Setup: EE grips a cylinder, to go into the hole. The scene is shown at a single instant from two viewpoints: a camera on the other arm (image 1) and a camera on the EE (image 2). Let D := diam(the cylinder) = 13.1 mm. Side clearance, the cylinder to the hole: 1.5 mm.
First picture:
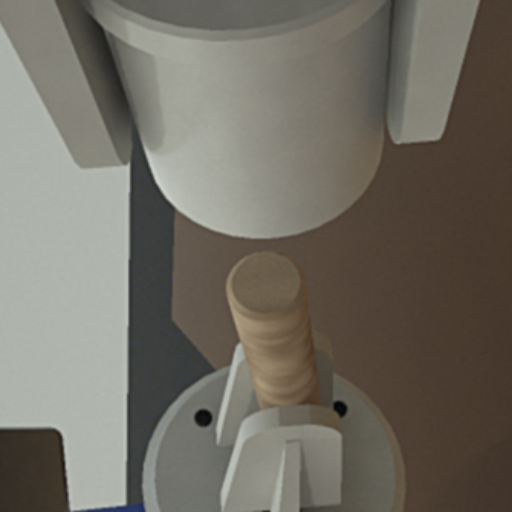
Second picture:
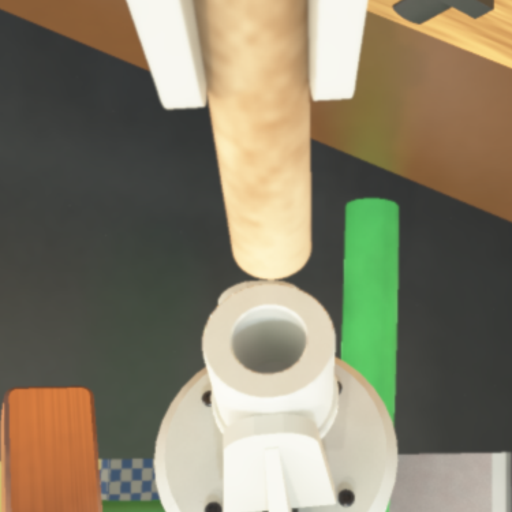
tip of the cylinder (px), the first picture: (265, 282)
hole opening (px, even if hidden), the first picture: (265, 140)
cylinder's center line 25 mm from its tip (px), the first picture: (279, 349)
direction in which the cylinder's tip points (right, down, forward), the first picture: [-0.02, -0.37, -0.93]
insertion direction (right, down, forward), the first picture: [0.00, -0.37, -0.93]
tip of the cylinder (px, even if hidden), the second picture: (272, 249)
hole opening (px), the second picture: (269, 338)
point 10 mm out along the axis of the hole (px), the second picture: (266, 315)
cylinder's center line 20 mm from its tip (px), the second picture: (265, 169)
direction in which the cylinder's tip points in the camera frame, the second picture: [-0.02, 0.49, 0.87]
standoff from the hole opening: 37.2 mm
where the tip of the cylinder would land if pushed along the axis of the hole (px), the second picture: (280, 351)
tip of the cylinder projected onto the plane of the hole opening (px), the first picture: (238, 127)

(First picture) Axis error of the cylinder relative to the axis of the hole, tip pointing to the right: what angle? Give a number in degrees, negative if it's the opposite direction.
-1

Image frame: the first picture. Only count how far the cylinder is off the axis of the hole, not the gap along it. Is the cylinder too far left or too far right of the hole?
left

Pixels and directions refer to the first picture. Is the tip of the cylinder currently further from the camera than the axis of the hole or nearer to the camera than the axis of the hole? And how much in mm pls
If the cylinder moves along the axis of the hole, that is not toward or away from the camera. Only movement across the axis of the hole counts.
2.5 mm further

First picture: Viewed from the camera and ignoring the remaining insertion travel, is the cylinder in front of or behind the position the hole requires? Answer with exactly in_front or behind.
behind
